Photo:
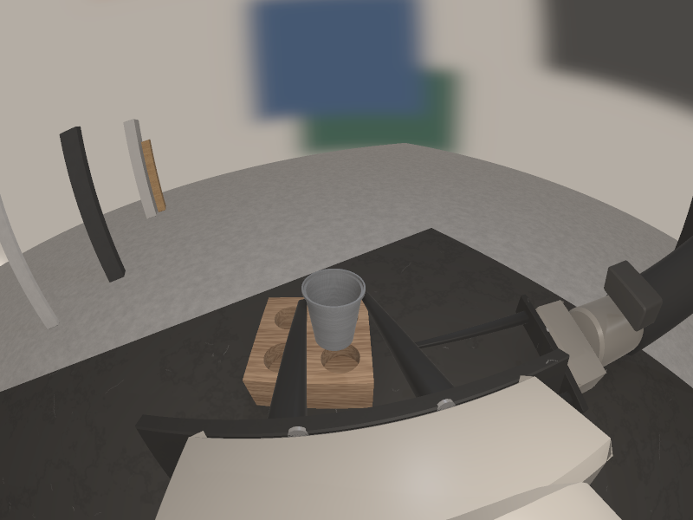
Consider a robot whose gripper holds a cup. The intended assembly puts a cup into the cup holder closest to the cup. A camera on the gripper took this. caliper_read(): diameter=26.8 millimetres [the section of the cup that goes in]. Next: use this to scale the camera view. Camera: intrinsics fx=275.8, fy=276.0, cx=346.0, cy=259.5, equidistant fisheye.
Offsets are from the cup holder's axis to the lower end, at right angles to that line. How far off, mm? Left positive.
2.9 mm
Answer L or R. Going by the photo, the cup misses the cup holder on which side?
L
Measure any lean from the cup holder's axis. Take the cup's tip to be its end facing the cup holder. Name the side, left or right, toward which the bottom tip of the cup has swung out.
left
